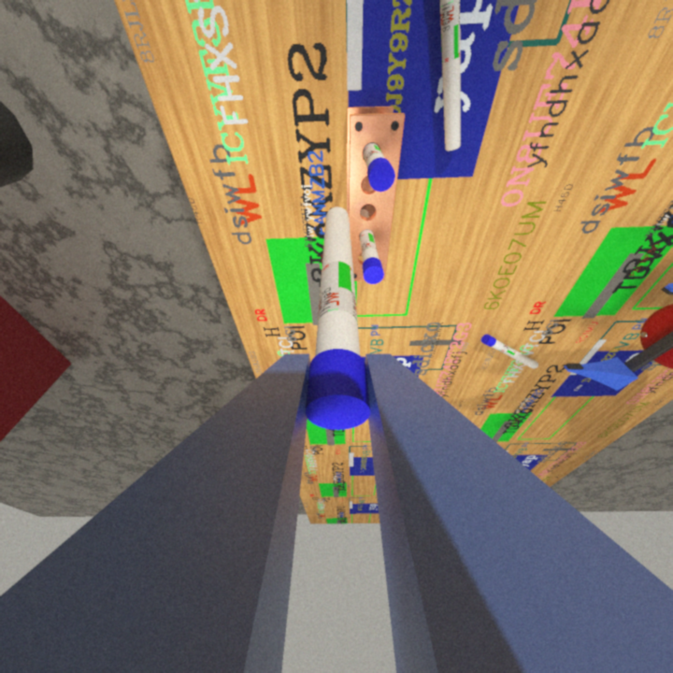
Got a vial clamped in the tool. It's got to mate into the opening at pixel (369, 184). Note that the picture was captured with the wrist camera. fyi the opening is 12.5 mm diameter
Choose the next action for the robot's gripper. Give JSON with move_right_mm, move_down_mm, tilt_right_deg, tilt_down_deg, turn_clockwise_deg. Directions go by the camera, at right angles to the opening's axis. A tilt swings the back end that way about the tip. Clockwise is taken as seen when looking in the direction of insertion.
{"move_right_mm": 22.9, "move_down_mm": 6.8, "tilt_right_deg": 0, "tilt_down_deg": 0, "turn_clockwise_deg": 0}
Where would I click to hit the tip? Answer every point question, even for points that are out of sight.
[337, 218]
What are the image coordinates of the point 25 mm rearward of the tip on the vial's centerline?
[337, 241]
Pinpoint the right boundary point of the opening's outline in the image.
[378, 184]
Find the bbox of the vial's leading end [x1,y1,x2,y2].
[327, 207, 347, 228]
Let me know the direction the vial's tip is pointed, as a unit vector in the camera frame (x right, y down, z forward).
[0.00, -0.69, 0.73]
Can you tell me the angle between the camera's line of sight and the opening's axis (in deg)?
16
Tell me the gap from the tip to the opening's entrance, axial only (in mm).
80
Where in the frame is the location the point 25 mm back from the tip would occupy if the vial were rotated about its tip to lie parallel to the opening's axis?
[337, 241]
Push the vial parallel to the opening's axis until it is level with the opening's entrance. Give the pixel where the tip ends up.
[337, 174]
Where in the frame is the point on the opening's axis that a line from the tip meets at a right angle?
[383, 232]
